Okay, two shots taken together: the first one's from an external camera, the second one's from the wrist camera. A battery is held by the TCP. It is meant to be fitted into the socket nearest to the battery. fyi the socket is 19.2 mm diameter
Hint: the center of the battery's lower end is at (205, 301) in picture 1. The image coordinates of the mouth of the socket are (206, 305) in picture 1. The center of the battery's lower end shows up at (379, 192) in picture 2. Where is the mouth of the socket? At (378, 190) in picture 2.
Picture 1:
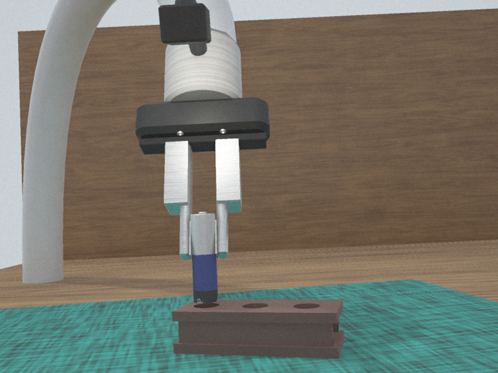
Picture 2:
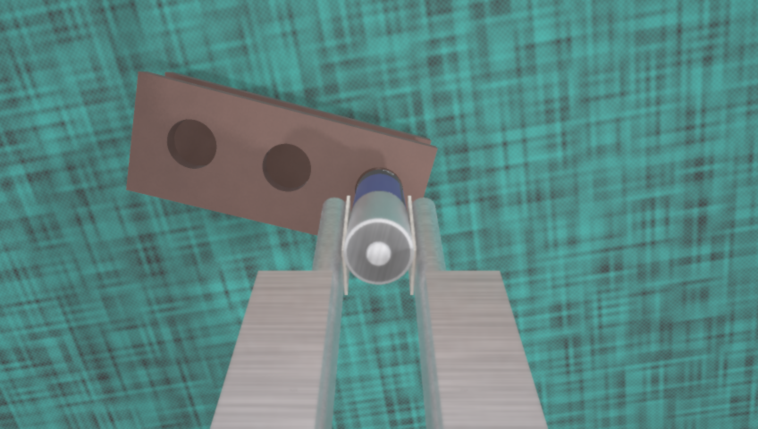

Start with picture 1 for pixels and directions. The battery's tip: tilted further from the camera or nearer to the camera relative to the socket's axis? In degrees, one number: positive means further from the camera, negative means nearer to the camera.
0

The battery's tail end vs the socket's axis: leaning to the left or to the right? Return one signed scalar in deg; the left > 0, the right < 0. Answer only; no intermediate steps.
0

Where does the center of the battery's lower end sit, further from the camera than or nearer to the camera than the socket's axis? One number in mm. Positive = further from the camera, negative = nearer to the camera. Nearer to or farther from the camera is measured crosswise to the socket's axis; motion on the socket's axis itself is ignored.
-0.2
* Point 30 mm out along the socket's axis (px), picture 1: (204, 264)
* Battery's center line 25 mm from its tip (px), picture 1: (204, 267)
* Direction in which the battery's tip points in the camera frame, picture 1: [0.04, 1.00, -0.04]
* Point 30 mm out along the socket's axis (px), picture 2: (378, 212)
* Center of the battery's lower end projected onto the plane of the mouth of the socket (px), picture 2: (379, 190)
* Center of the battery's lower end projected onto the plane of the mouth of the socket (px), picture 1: (206, 305)
